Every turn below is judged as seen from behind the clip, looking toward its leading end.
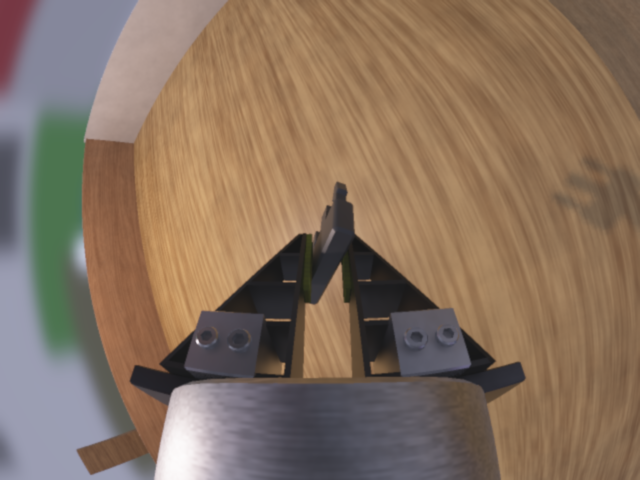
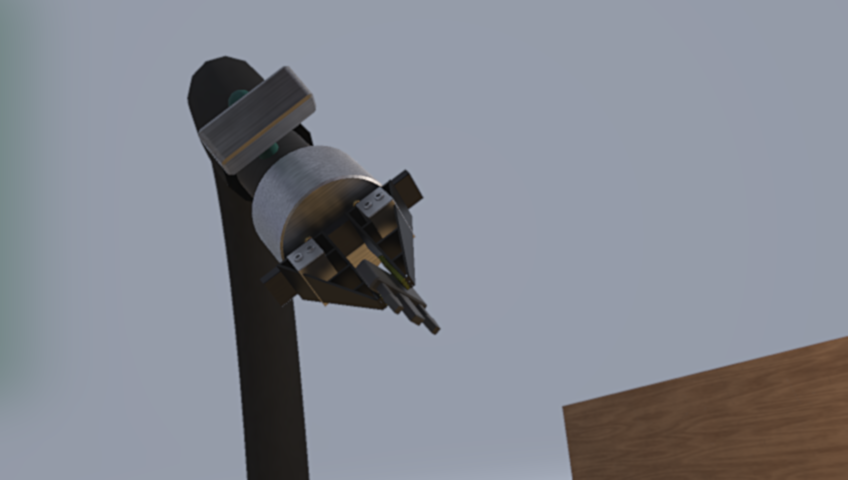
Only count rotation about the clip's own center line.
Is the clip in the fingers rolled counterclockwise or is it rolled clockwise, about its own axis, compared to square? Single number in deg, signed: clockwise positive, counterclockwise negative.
20
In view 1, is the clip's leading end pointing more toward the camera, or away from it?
away
